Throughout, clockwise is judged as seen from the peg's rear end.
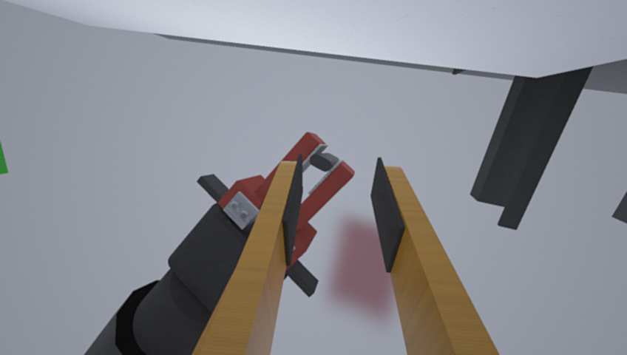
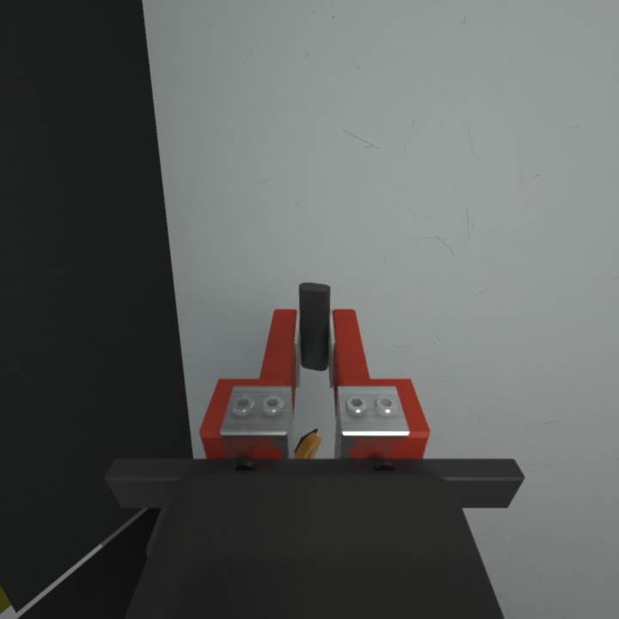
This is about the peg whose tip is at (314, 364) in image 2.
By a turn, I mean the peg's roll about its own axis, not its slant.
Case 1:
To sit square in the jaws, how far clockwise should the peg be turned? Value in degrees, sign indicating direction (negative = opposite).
-17
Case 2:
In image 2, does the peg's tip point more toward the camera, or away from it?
Away
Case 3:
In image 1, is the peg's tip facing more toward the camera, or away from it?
Toward
